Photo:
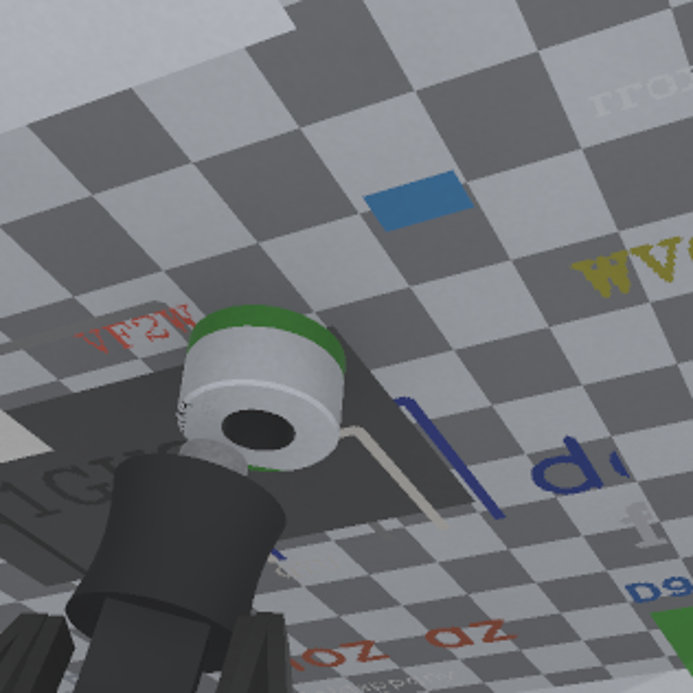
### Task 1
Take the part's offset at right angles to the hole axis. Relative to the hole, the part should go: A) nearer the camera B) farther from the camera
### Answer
A
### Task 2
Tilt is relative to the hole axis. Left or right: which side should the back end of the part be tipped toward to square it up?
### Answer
Right
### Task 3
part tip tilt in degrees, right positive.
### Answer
8.6
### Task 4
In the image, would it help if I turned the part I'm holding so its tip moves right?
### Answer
No
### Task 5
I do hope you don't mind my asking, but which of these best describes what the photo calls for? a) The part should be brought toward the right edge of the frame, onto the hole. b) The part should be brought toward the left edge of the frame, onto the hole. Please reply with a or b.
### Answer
a
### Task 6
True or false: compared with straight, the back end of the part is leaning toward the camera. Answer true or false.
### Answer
false
